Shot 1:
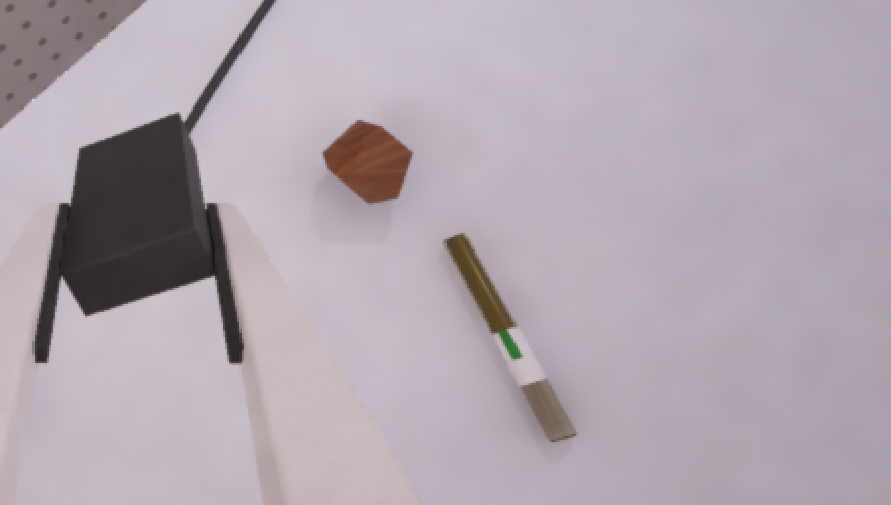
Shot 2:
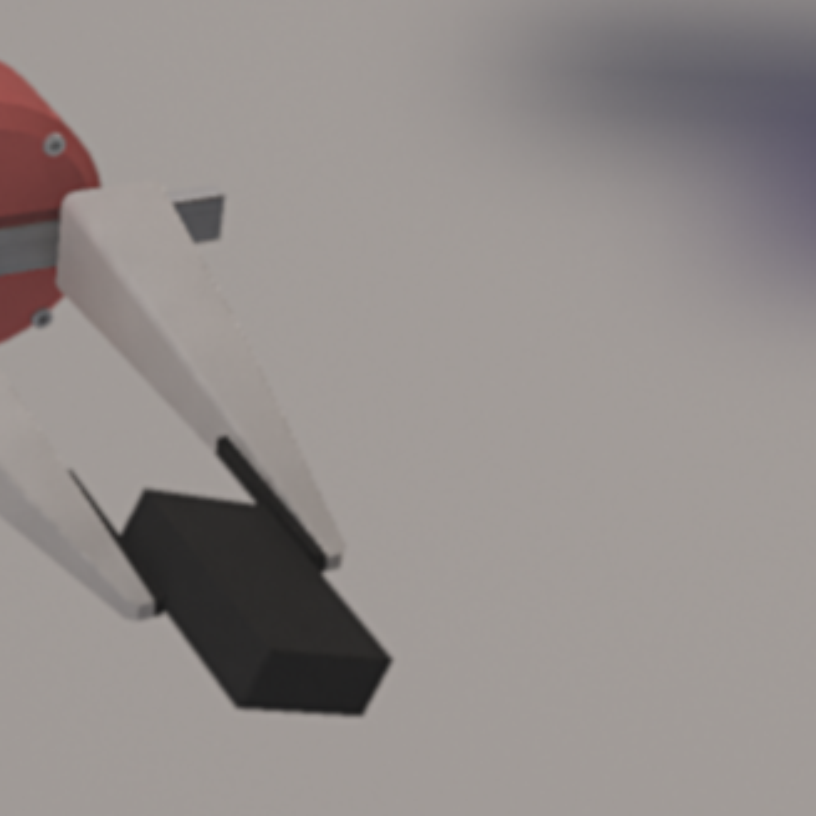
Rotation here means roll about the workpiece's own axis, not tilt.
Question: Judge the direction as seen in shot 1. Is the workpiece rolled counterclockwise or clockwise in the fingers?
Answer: counterclockwise
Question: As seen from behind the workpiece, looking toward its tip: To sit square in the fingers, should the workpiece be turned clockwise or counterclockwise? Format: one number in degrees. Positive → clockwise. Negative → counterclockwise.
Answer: 23
